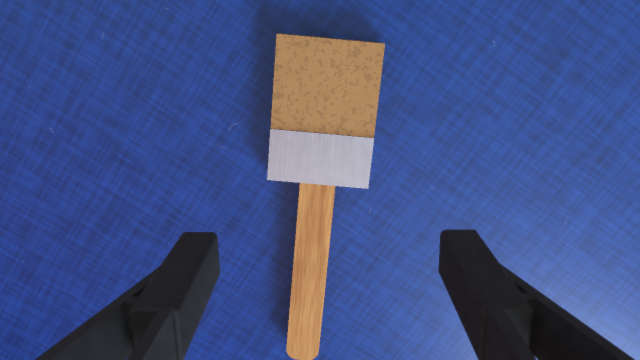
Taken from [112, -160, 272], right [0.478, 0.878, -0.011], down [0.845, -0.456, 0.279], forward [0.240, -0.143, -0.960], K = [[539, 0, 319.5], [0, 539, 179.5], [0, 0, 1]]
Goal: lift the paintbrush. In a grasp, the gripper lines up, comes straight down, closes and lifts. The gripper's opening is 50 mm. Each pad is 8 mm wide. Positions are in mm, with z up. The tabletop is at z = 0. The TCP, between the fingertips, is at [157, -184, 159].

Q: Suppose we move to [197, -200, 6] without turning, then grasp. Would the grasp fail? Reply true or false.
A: false

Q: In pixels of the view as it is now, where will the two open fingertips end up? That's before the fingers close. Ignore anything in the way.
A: [287, 209] and [383, 208]

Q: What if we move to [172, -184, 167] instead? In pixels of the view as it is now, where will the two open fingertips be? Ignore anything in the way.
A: [249, 325] and [475, 323]

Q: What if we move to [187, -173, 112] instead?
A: [322, 255] and [477, 253]

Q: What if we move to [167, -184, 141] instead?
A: [252, 256] and [441, 255]

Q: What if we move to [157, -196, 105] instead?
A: [218, 202] and [371, 200]

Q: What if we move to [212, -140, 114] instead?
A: [450, 278] and [607, 277]
